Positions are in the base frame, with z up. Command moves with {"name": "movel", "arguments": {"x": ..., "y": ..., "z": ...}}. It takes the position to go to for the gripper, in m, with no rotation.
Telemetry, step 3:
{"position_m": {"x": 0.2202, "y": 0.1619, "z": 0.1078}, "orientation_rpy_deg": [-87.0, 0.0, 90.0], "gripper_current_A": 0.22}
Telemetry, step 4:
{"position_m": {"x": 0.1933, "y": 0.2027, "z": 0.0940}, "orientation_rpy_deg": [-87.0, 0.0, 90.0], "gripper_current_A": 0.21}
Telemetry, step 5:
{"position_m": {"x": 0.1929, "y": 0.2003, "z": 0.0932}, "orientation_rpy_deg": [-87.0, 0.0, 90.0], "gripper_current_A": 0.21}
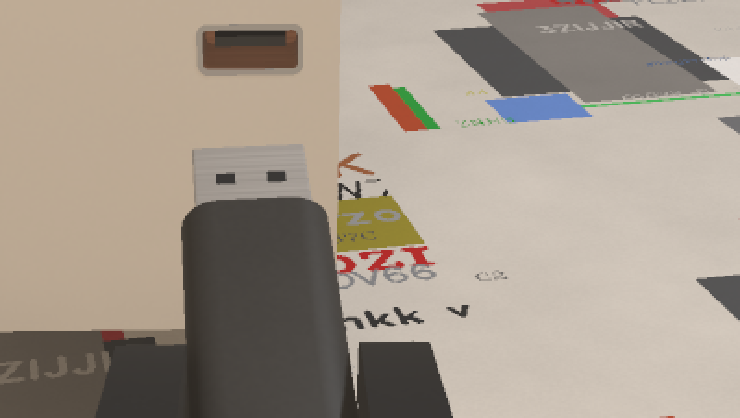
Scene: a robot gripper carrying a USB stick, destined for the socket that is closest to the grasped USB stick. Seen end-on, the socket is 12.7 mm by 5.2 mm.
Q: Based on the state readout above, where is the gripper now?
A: {"x": 0.1929, "y": 0.2003, "z": 0.0932}
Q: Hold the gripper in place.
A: {"name": "movel", "arguments": {"x": 0.1929, "y": 0.2003, "z": 0.0932}}
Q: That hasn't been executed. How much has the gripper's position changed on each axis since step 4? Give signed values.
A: {"x": -0.0004, "y": -0.0024, "z": -0.0008}
